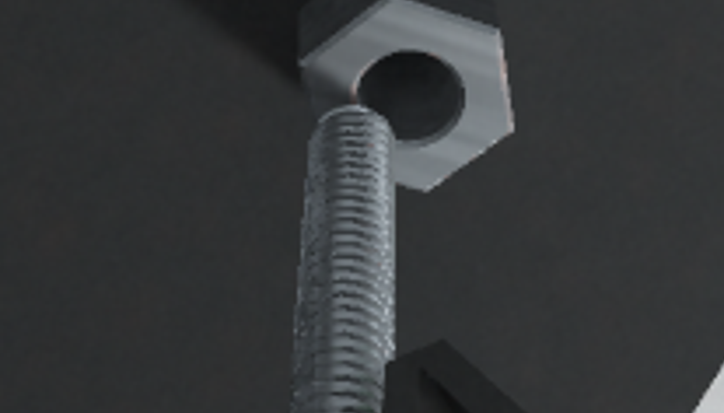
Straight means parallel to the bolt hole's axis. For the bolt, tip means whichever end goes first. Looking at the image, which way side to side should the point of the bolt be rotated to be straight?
Left
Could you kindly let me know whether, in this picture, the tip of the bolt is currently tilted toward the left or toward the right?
The tip is tilted toward the right.
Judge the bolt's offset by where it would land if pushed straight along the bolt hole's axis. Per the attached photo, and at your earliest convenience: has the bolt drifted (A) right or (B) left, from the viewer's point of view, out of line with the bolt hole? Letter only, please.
B
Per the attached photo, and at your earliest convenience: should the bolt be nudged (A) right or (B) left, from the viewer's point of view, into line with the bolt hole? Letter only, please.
A
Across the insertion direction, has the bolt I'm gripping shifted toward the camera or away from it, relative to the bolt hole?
It has shifted away from the camera.
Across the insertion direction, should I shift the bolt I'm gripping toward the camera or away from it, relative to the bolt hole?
I should shift it toward the camera.
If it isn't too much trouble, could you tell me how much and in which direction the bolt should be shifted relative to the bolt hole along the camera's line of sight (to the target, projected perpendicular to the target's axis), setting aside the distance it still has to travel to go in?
3 mm toward the camera
